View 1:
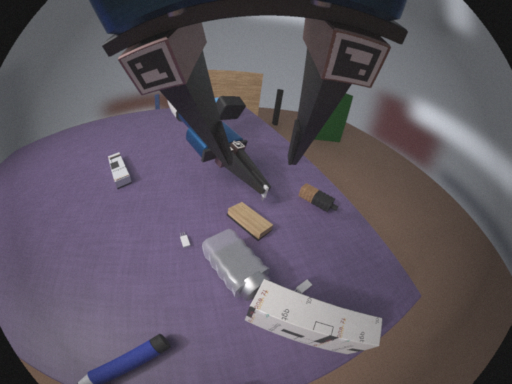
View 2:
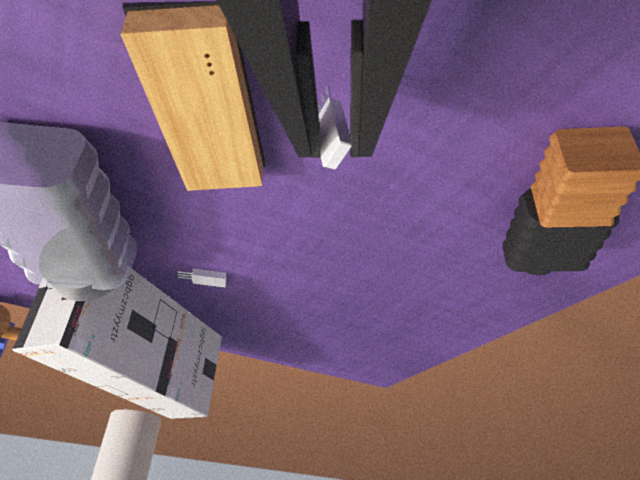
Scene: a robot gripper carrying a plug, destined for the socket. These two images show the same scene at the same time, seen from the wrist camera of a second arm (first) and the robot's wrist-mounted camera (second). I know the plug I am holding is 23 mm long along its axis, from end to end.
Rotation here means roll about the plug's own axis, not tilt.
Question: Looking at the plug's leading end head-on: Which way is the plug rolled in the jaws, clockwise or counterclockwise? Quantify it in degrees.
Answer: Counterclockwise, 29°
